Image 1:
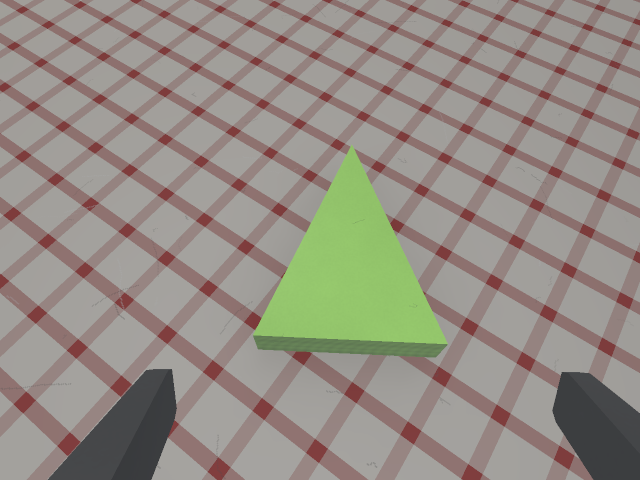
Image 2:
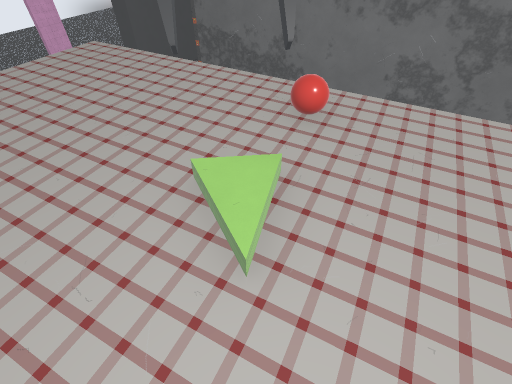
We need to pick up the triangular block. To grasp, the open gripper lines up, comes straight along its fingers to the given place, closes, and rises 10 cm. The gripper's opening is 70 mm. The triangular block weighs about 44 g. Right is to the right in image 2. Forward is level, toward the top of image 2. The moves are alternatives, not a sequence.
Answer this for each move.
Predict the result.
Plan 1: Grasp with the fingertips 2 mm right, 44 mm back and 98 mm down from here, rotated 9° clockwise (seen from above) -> A finger hits the table on the way in.
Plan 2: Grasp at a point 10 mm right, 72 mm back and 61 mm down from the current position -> It slips out as the fingers close.
